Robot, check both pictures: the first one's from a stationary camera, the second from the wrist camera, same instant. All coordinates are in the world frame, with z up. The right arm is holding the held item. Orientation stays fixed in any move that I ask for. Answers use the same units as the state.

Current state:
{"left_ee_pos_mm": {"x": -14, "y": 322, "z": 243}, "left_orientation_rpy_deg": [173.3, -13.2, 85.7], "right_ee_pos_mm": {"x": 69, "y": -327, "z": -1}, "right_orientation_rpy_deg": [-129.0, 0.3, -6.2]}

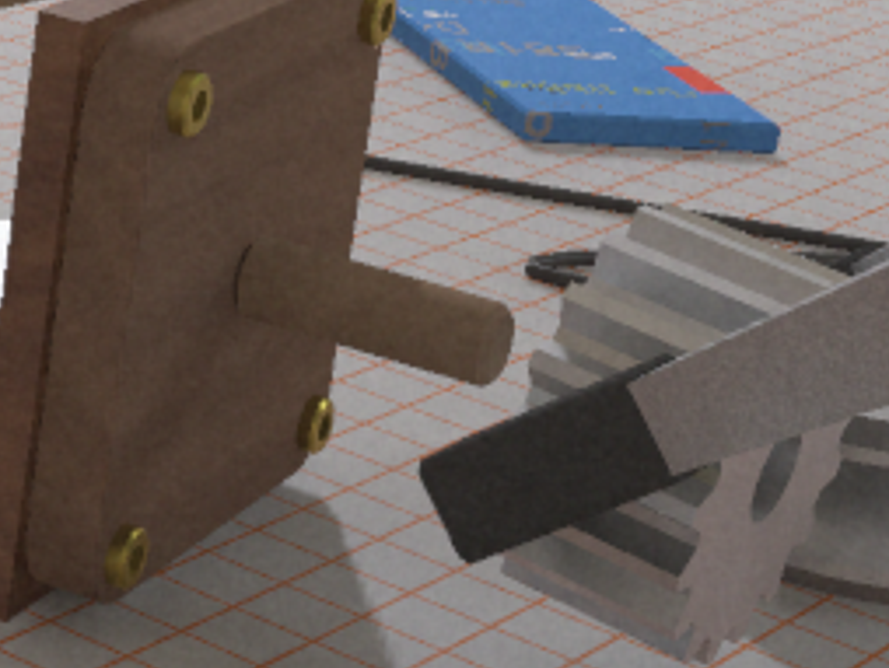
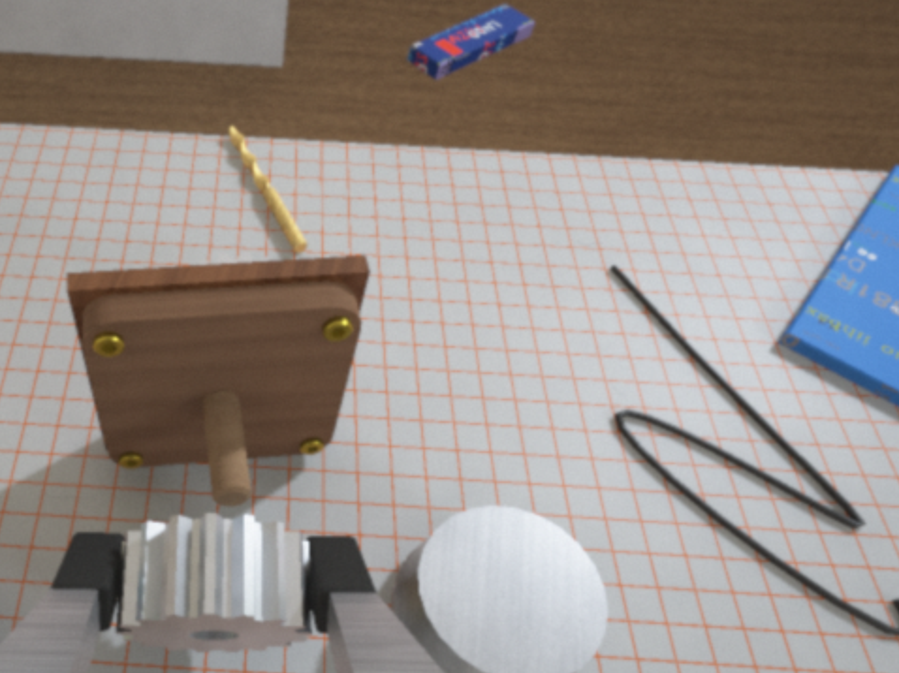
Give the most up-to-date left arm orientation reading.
[173.3, -13.2, 85.7]
